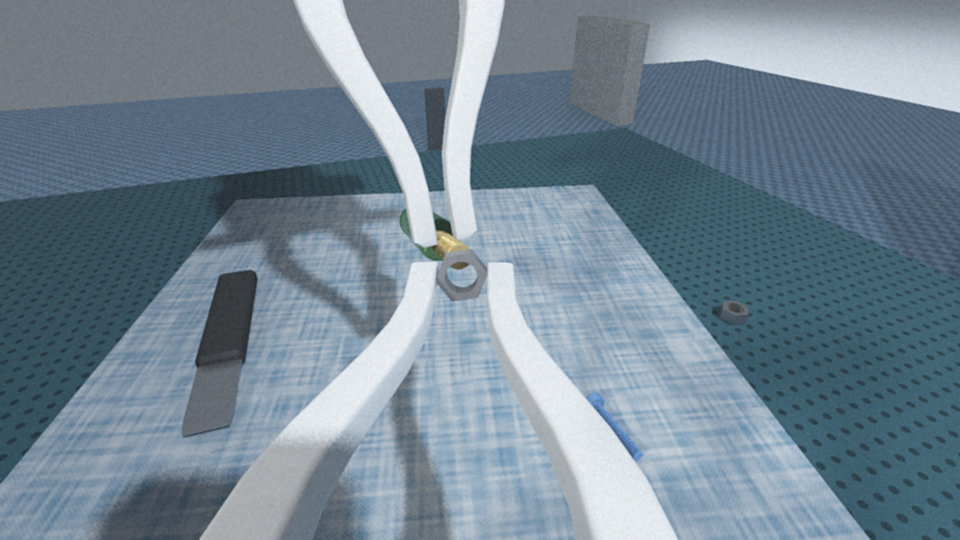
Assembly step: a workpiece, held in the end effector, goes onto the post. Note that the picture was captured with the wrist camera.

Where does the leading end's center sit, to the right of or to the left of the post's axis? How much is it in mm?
left, 0.1 mm

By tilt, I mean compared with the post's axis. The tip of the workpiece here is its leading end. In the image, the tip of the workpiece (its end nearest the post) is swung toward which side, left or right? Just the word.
right

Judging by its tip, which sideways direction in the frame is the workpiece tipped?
Right

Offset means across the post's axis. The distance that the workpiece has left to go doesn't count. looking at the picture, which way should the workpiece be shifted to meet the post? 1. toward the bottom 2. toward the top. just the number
2

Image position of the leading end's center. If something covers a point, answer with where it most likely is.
x=462, y=271

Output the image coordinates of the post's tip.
x=459, y=257

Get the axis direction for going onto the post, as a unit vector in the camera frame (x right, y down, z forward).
[-0.28, -0.22, 0.93]

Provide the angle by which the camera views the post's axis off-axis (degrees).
18°

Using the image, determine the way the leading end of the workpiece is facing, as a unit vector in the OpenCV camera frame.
[0.01, -0.23, 0.97]

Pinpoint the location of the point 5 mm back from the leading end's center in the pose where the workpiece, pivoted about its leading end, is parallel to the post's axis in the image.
x=466, y=276

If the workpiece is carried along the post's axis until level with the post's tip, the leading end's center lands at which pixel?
x=459, y=269
